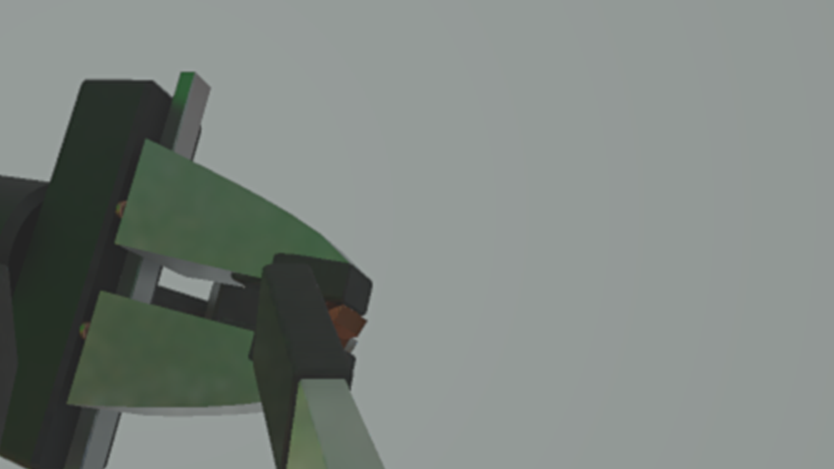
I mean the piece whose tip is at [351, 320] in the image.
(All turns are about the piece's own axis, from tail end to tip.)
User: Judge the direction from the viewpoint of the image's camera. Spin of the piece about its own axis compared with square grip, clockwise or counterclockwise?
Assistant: clockwise
